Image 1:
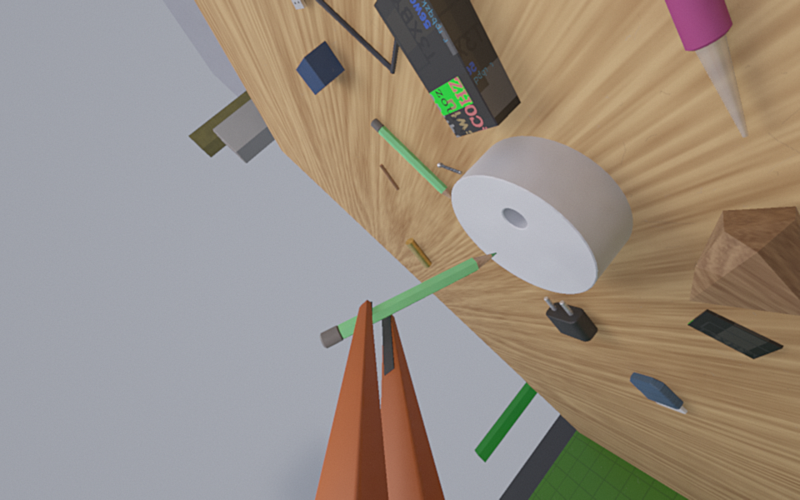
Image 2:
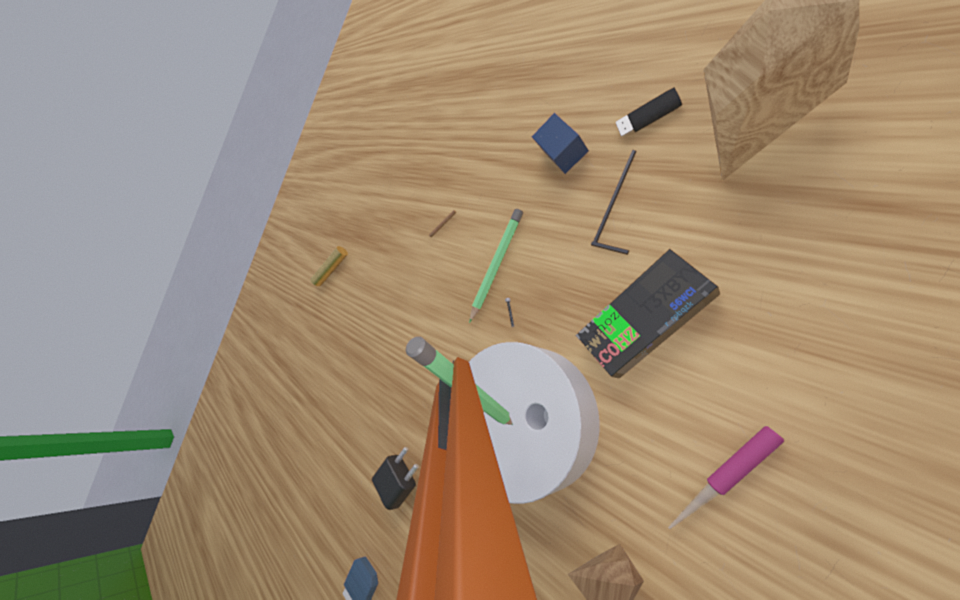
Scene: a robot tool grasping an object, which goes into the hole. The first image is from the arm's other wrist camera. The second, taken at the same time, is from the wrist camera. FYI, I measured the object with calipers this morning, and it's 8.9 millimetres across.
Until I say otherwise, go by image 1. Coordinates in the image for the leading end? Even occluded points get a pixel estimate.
[496, 253]
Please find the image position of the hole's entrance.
[514, 219]
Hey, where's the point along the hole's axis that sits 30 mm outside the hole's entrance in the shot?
[482, 255]
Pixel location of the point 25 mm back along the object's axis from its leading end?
[459, 271]
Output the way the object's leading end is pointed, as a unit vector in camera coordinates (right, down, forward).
[0.89, -0.43, 0.16]
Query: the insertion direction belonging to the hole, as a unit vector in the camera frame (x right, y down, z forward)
[0.68, -0.71, 0.19]
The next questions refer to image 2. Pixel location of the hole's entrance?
[536, 416]
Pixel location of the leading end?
[512, 424]
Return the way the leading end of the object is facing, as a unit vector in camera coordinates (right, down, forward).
[0.42, 0.53, 0.74]
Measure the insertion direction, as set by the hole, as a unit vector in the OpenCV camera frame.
[0.58, 0.22, 0.78]
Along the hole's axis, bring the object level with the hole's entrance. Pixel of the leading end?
[529, 423]
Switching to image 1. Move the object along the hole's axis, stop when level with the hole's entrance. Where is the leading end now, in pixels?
[519, 226]
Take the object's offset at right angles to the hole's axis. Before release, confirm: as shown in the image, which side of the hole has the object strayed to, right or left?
Right
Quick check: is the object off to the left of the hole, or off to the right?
It's off to the right.
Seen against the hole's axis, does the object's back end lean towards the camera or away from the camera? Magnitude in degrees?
4° towards
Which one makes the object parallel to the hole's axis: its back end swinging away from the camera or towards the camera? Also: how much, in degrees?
4° away
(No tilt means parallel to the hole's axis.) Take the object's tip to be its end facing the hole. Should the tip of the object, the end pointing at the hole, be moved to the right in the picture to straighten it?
No
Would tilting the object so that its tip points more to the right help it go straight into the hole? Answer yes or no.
no
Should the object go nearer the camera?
Yes
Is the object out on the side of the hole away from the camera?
Yes
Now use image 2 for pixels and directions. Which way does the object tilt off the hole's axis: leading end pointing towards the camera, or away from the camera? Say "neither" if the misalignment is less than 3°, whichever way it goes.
Away
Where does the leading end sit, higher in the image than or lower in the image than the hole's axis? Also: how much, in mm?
3.6 mm lower
